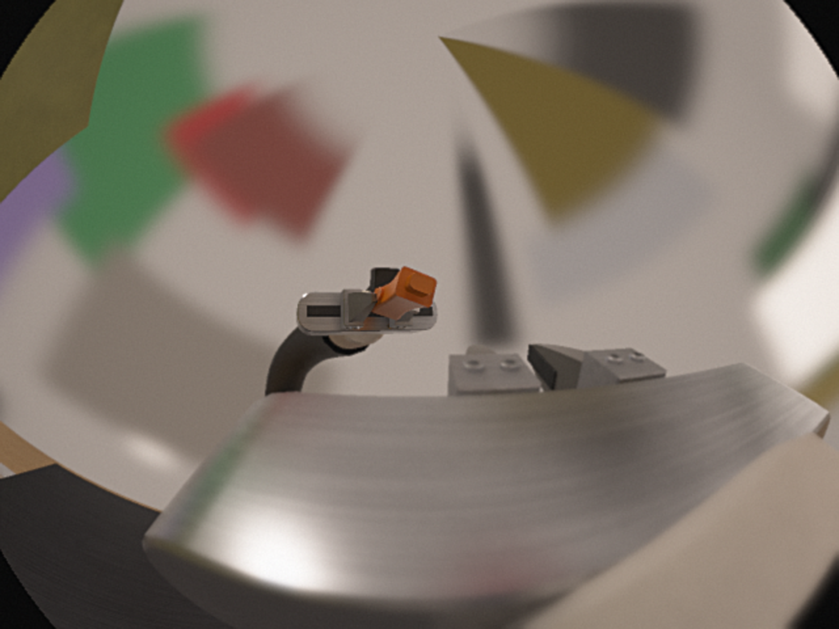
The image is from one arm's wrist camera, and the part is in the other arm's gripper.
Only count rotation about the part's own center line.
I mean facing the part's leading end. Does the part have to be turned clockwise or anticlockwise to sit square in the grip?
Anticlockwise

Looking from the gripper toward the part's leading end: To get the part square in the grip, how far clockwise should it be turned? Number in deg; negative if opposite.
+19
